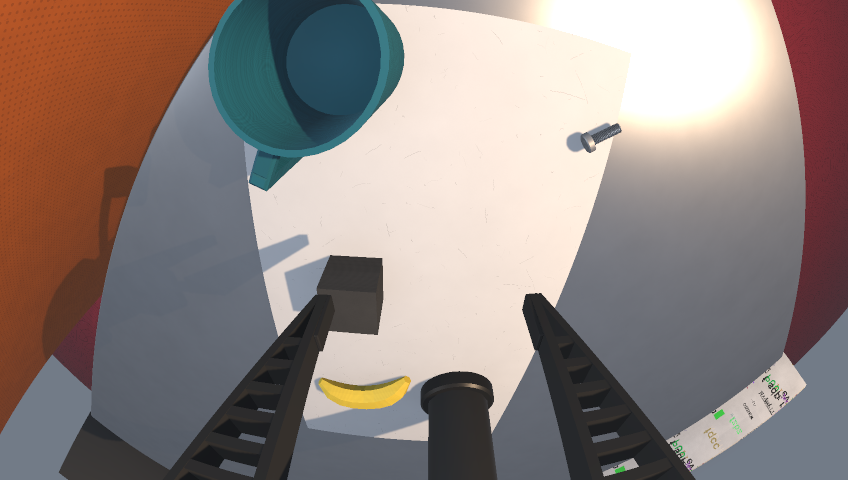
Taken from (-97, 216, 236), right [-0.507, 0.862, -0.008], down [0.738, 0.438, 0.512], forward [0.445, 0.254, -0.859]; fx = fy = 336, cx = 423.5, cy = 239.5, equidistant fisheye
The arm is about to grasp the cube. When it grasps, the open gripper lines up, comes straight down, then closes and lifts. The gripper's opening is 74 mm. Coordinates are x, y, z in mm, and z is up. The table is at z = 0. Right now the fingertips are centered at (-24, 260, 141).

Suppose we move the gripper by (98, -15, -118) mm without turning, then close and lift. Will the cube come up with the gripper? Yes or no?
Yes

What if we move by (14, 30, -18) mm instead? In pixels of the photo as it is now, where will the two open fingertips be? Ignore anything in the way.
(389, 321) and (541, 318)

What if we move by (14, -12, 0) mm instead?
(296, 311) and (478, 314)
